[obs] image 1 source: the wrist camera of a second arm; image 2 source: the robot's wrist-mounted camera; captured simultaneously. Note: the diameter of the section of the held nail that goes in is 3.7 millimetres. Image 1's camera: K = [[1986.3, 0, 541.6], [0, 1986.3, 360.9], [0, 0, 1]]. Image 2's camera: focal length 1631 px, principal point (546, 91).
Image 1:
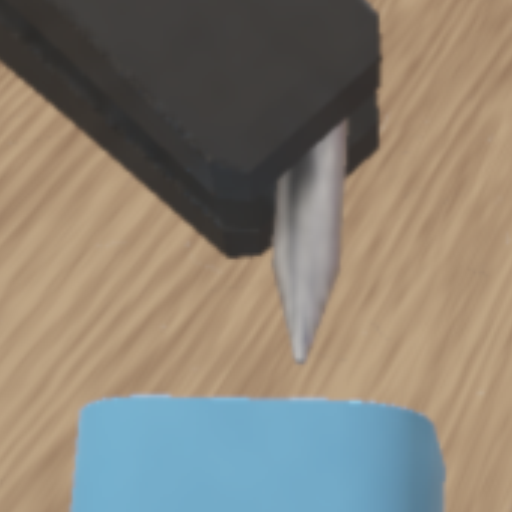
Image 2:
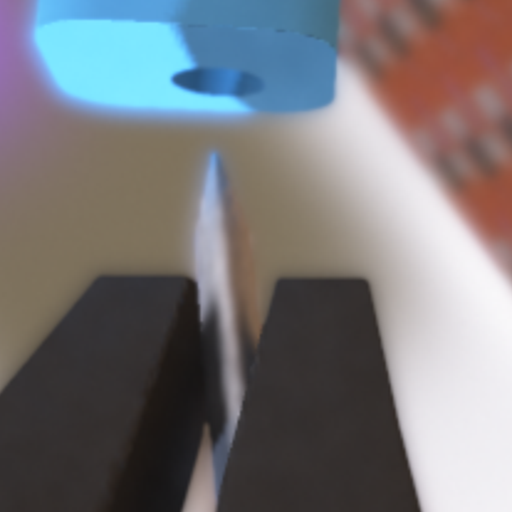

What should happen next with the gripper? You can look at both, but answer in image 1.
Tilt the held nail's back end 9° nearer to the camera, pivoting on its tip. Move the held nail 1 mm to the right. Then push it straight in.
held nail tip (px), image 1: (300, 361)
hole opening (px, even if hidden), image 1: (314, 450)
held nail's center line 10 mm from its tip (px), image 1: (310, 194)
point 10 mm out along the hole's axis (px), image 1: (324, 266)
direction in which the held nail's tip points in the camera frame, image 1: [0.00, 0.91, -0.42]
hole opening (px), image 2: (218, 82)
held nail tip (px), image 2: (214, 150)
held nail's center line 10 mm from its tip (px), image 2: (228, 308)
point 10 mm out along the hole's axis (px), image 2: (207, 236)
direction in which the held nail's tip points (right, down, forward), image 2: [-0.15, -0.94, 0.31]
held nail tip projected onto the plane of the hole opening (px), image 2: (220, 77)
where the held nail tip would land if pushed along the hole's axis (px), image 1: (295, 450)
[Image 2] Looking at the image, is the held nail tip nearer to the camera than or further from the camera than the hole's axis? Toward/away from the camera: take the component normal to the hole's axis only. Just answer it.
nearer
